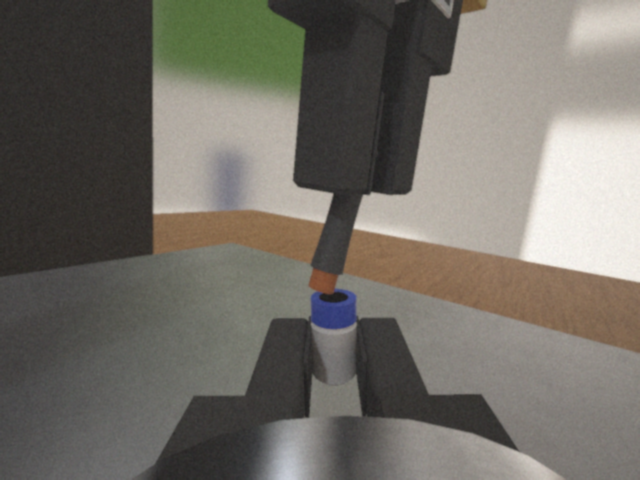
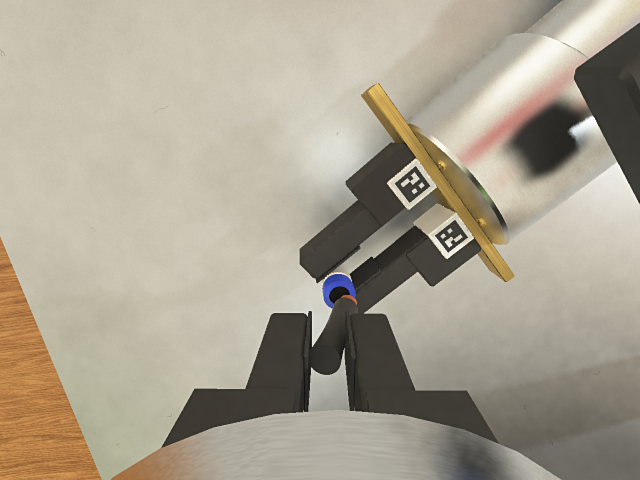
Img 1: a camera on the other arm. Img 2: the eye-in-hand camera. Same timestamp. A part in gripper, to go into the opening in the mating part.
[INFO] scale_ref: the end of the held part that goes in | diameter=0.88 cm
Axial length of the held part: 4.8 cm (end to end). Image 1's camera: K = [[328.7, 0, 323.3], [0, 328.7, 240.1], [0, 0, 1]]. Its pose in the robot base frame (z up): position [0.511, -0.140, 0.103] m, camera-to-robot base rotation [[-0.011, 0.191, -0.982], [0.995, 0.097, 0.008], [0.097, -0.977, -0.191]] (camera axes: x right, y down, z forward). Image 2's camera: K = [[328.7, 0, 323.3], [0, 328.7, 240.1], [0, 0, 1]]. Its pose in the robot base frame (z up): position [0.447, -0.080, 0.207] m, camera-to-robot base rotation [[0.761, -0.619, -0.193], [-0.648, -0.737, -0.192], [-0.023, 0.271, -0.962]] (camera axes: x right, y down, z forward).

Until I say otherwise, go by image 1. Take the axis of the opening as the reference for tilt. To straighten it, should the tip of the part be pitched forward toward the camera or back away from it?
The tip should be pitched back away from the camera.
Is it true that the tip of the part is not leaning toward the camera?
No
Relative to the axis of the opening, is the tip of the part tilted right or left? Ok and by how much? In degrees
17 degrees left
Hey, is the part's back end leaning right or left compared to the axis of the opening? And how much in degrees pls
17 degrees right
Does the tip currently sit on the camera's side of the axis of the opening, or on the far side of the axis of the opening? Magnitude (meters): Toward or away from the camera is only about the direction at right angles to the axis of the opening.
0.0012 m to the camera's side
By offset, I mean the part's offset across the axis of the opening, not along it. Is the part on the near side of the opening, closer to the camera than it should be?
Yes
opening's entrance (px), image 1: (333, 296)
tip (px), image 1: (320, 289)
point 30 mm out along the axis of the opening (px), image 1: (332, 207)
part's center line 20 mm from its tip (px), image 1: (337, 231)
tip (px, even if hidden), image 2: (348, 303)
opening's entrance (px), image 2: (339, 295)
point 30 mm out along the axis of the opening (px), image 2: (348, 333)
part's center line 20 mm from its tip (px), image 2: (339, 322)
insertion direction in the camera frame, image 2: [-0.07, -0.33, 0.94]
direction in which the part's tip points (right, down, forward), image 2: [0.23, -0.21, 0.95]
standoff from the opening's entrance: 0.0032 m
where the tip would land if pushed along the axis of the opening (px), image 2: (347, 300)
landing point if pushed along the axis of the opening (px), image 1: (320, 298)
